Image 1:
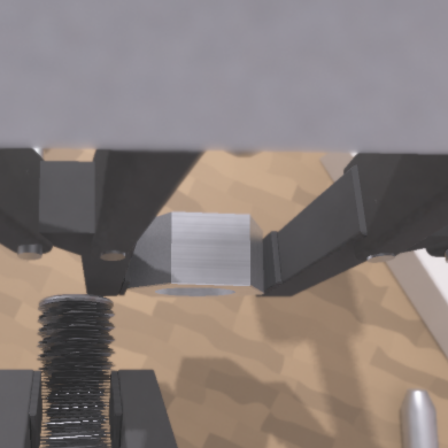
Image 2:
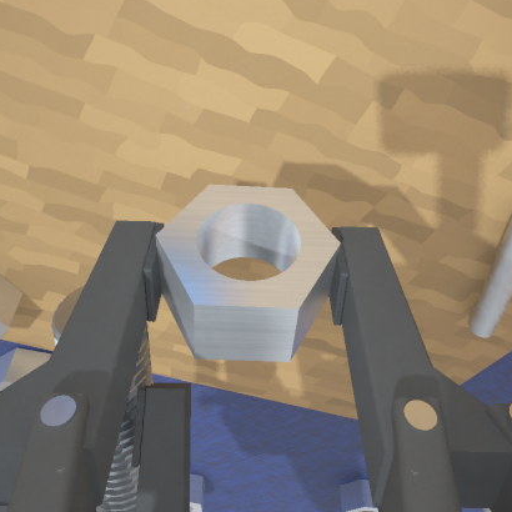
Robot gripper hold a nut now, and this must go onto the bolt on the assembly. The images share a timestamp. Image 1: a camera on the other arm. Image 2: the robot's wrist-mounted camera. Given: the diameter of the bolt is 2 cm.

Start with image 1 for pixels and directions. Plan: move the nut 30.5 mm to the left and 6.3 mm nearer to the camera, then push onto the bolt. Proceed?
Not yet. Swing the nut's back end 2 deg to the left and 7 deg further from the camera, pivoting on its leading end. Then make that move, and guide it straight on.
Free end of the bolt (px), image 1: [76, 301]
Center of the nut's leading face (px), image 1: [194, 292]
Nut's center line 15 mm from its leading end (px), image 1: [194, 236]
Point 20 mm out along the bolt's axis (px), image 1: [76, 228]
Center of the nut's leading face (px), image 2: [245, 293]
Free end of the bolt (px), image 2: [99, 310]
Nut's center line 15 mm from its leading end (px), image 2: [248, 246]
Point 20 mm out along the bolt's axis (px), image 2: [88, 236]
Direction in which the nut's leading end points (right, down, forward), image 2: [-0.08, 0.81, 0.58]
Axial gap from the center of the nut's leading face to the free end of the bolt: 3.3 mm
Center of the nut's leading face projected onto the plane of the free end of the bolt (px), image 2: [244, 304]
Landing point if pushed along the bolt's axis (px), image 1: [195, 304]
